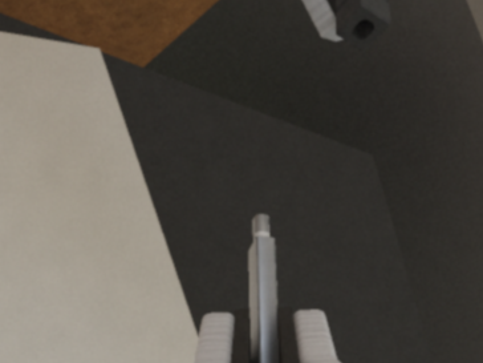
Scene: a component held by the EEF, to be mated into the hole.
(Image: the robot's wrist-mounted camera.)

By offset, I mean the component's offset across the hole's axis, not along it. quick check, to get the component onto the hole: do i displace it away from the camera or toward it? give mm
toward the camera, 24 mm
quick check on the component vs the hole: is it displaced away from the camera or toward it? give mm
away from the camera, 24 mm
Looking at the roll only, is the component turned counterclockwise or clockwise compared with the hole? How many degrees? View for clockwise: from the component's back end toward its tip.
counterclockwise, 19°
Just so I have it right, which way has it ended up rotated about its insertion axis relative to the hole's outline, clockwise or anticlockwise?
Anticlockwise
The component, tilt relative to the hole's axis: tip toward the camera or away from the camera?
toward
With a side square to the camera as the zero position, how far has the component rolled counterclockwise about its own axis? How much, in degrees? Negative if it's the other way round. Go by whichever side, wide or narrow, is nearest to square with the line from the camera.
-13
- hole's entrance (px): [363, 29]
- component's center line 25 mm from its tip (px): [264, 358]
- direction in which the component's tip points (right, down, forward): [-0.04, -0.91, 0.42]
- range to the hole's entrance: 11.3 cm
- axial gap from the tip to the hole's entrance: 23 mm
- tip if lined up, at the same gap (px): [368, 117]
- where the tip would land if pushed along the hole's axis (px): [269, 131]
